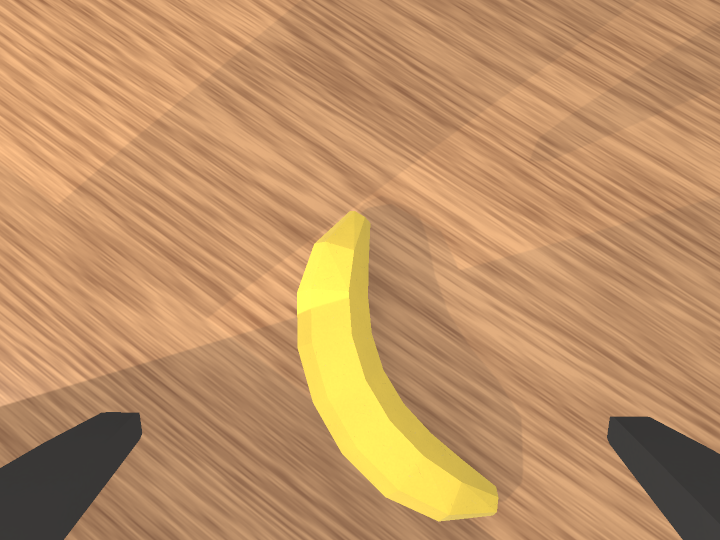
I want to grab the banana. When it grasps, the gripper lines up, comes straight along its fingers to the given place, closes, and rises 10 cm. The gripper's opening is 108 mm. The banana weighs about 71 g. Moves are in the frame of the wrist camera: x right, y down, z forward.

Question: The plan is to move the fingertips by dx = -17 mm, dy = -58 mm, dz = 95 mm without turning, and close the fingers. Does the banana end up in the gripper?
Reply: No
